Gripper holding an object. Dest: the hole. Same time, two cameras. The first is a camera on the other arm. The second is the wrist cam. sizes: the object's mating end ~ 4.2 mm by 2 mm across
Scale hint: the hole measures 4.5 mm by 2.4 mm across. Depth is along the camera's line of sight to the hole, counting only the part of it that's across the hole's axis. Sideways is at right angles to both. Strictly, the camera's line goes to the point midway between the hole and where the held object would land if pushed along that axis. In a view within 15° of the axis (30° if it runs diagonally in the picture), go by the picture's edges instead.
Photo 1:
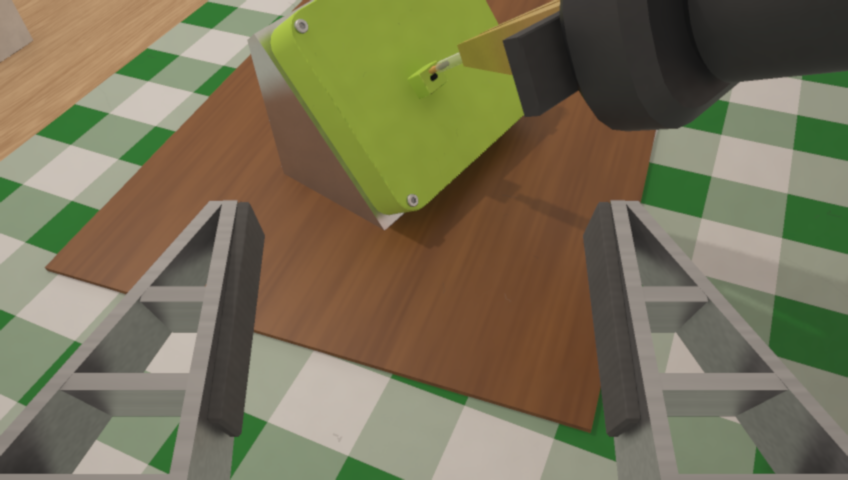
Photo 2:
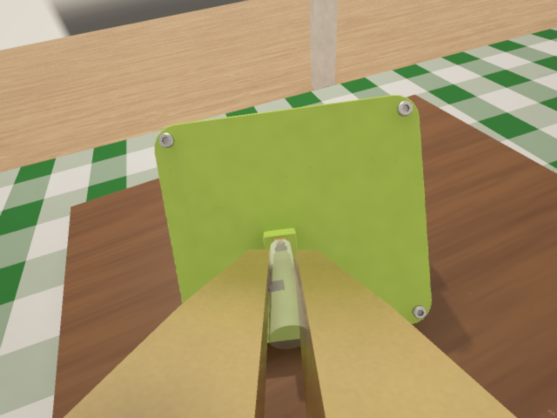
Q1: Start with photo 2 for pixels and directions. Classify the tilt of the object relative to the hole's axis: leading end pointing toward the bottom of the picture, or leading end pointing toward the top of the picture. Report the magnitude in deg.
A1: up, 1 degree
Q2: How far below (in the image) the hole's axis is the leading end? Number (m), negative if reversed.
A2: -0.003
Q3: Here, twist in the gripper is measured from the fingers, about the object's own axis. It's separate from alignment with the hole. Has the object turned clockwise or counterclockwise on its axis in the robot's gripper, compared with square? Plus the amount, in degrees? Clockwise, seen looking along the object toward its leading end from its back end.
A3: counterclockwise, 9 degrees
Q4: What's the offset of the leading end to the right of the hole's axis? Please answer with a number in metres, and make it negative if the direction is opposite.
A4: 0.000
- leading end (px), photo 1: (432, 70)
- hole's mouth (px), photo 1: (434, 77)
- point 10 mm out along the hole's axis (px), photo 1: (449, 70)
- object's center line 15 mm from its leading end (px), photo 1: (456, 59)
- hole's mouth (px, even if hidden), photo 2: (281, 247)
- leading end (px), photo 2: (279, 241)
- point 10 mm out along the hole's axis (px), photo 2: (281, 255)
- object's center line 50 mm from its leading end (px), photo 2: (286, 308)
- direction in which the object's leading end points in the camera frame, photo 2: [-0.02, -0.15, 0.99]
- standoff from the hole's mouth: 0.001 m
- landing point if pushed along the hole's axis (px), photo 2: (279, 240)
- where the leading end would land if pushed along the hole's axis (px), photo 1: (430, 71)
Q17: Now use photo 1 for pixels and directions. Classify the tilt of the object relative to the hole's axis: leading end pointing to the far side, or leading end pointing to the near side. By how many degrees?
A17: near side, 1 degree
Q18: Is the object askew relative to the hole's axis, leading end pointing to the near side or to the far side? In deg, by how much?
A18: near side, 1 degree
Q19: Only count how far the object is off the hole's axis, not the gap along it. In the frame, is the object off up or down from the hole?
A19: up
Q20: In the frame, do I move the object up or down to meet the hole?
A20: down
